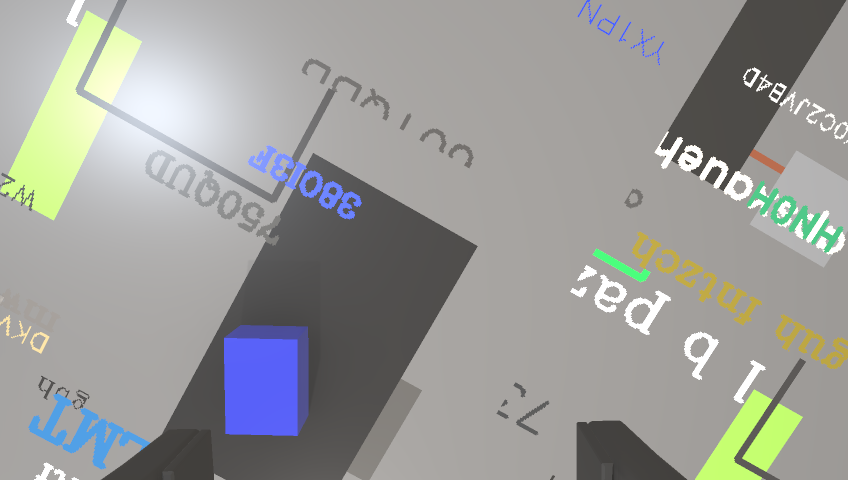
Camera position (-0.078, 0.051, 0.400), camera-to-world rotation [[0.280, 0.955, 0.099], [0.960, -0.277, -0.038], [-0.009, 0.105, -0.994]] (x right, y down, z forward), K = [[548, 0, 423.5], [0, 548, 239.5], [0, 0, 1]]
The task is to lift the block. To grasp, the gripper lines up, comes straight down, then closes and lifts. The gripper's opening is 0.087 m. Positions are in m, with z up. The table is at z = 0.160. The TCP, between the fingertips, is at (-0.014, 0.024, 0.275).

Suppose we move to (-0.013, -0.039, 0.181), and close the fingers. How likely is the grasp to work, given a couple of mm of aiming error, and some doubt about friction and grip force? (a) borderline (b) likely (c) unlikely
a

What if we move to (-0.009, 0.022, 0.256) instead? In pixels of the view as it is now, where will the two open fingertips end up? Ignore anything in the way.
(242, 454) and (557, 448)
